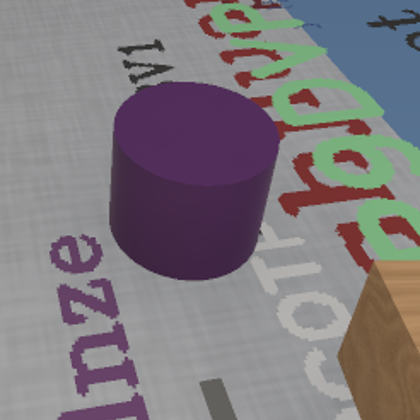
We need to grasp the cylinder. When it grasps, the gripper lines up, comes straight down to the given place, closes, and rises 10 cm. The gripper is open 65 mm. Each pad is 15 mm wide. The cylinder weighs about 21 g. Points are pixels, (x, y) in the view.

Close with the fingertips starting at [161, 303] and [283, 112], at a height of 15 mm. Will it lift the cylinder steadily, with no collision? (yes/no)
yes
